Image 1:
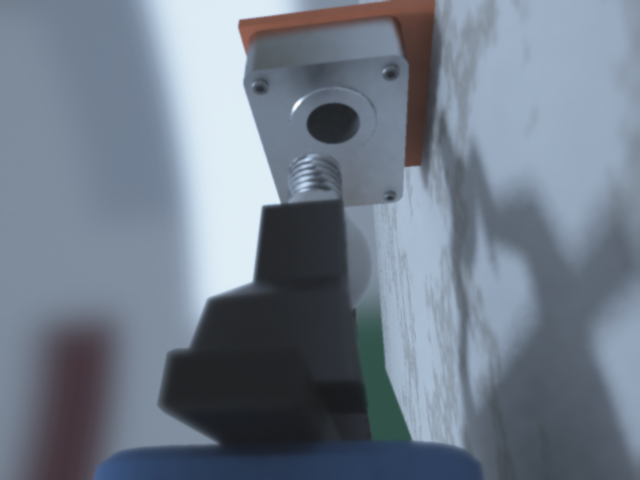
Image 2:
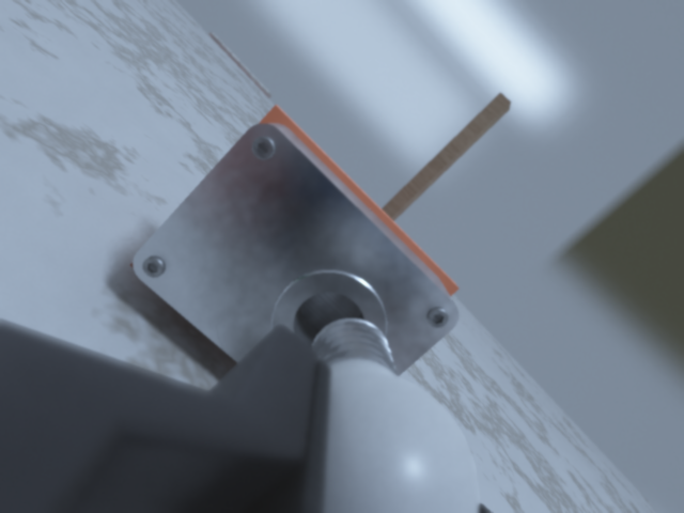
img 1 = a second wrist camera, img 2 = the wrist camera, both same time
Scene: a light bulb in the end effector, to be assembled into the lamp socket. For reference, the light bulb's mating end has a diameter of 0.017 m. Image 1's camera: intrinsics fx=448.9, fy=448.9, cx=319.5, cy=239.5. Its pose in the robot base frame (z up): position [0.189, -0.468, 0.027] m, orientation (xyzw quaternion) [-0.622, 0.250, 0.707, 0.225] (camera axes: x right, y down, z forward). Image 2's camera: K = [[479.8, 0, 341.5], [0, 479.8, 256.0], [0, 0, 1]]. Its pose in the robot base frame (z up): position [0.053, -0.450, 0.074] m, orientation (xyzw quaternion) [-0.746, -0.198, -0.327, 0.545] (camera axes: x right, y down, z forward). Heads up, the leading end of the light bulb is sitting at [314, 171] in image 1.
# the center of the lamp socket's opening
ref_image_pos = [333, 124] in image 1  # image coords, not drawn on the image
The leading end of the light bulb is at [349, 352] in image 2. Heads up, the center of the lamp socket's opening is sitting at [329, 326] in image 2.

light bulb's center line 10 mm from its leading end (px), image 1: [314, 194]
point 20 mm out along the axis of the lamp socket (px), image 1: [334, 167]
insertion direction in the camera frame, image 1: [0.00, -0.83, 0.56]
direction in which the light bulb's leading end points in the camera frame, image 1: [0.00, -0.78, 0.62]
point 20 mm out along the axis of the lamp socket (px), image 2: [326, 363]
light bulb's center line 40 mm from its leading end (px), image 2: [367, 507]
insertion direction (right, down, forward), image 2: [0.01, -0.26, 0.96]
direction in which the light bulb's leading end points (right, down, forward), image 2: [-0.04, -0.32, 0.95]
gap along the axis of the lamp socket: 22 mm
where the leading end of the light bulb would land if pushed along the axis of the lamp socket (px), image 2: [349, 313]
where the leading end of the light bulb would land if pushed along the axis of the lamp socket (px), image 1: [315, 123]

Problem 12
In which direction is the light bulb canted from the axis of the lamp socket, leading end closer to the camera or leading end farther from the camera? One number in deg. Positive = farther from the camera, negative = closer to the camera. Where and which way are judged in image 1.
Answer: 5

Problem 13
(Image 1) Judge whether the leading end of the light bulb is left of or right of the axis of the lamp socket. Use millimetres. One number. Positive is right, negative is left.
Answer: -6

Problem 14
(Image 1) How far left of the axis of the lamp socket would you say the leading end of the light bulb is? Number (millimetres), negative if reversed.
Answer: 6

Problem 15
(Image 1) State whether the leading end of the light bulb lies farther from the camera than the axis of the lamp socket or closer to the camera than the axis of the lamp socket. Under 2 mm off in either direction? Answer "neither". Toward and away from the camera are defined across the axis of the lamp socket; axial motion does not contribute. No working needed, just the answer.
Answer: neither

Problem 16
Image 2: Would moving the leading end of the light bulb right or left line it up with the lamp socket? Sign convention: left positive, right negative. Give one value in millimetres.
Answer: 5

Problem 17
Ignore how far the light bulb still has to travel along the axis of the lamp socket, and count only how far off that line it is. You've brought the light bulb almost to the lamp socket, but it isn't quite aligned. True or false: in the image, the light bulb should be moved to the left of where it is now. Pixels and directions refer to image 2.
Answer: True

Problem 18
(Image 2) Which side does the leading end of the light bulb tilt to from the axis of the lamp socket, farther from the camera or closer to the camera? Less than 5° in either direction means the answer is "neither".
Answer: neither
